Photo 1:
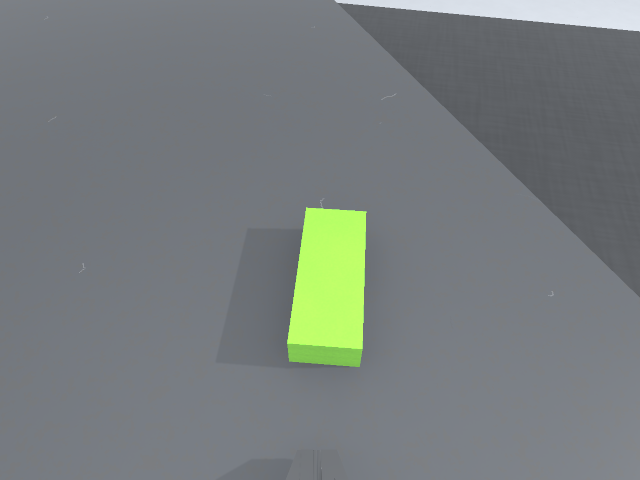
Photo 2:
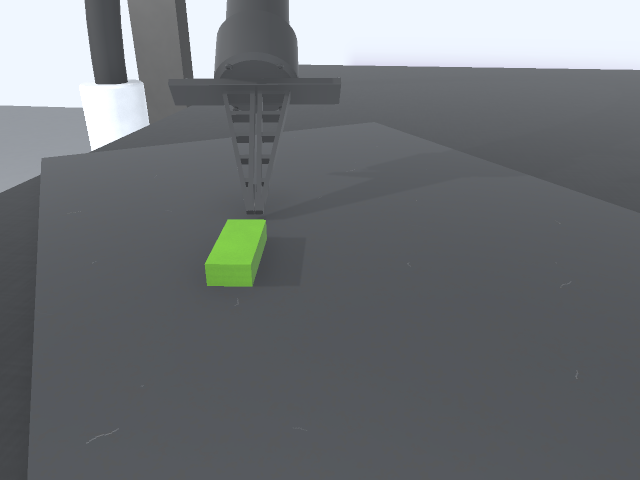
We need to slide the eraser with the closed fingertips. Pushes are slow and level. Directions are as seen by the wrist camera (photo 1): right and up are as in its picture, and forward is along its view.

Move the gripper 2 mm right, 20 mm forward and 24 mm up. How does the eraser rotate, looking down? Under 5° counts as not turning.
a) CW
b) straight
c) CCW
b
